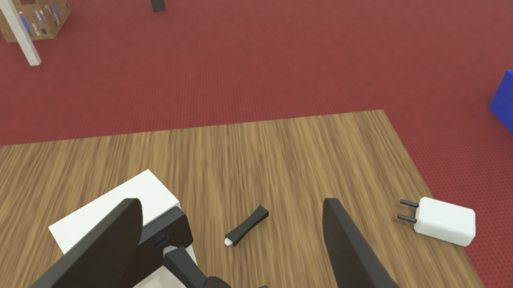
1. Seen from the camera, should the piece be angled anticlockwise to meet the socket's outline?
Yes
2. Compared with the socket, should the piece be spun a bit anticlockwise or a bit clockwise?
anticlockwise
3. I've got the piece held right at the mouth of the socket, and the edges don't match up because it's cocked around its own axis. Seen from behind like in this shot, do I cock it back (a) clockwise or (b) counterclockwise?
b
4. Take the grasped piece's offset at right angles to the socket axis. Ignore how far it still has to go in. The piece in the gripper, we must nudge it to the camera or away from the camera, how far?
To the camera, 3 mm.
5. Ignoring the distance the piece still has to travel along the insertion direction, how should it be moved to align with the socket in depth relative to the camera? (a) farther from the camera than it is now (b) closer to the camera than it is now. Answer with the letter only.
b
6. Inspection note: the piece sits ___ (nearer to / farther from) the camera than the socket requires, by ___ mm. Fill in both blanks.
Farther from, 3 mm
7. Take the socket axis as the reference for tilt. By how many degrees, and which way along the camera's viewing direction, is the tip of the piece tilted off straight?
5° toward the camera
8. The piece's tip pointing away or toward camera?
toward
